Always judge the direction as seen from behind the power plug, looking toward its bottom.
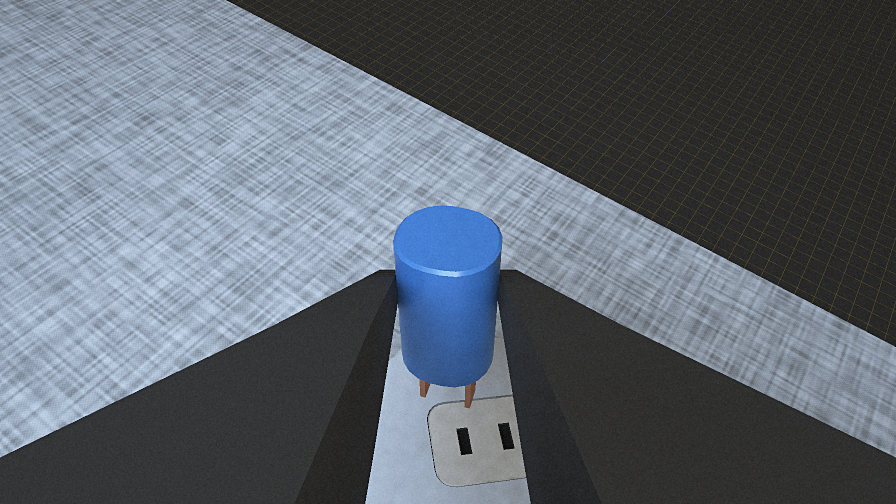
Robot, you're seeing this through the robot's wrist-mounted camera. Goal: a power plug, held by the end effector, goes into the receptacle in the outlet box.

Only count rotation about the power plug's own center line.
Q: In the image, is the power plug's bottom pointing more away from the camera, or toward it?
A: Away
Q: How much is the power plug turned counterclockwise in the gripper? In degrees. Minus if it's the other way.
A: -16
